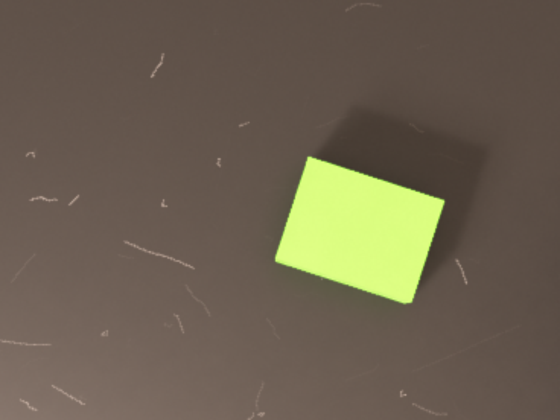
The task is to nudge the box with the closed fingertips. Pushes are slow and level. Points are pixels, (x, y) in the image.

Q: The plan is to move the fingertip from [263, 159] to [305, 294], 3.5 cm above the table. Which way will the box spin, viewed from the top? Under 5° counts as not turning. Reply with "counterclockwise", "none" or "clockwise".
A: counterclockwise
